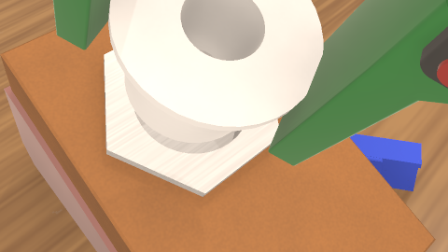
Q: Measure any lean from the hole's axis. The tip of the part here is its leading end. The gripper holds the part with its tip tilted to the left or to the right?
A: The tip is tilted to the left.
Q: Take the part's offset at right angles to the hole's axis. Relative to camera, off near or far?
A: Near
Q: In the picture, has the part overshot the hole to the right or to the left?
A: It has overshot to the left.
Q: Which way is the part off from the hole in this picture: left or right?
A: left
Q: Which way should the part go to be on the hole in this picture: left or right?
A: right
